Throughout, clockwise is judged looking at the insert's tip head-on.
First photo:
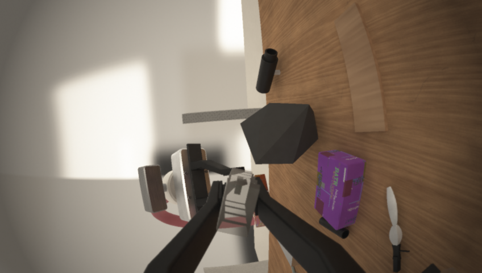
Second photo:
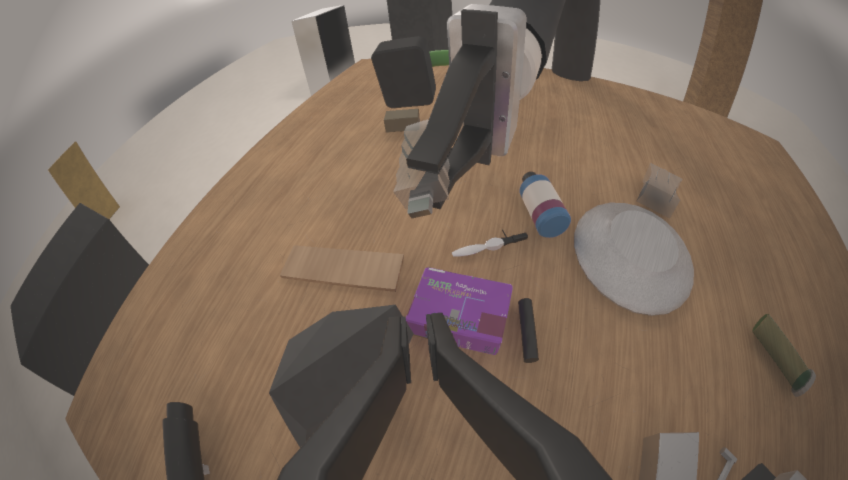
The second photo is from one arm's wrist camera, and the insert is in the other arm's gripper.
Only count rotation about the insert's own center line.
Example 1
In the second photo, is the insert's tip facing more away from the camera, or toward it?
Toward
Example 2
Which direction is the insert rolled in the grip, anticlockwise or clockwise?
Anticlockwise
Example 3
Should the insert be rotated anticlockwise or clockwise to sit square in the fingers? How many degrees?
Clockwise, 18.1°
